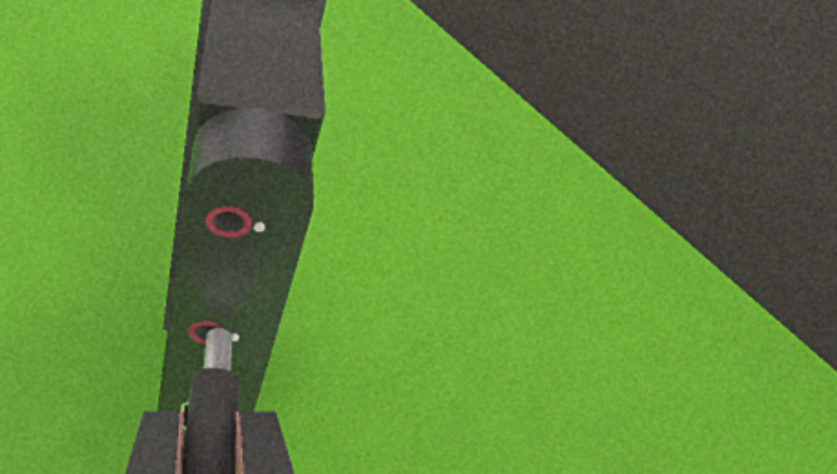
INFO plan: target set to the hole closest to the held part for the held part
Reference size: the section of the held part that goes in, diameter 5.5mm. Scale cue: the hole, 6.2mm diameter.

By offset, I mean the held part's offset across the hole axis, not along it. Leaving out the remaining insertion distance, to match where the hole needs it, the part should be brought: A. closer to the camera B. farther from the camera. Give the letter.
B

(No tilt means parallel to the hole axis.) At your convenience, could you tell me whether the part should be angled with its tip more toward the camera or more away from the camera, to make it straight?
Toward

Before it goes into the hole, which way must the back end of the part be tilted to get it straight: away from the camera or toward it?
The back end must be tilted 2.7° away from the camera.

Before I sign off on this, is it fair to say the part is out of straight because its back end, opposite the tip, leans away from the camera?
No

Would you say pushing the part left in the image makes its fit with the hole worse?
No

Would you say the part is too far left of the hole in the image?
No
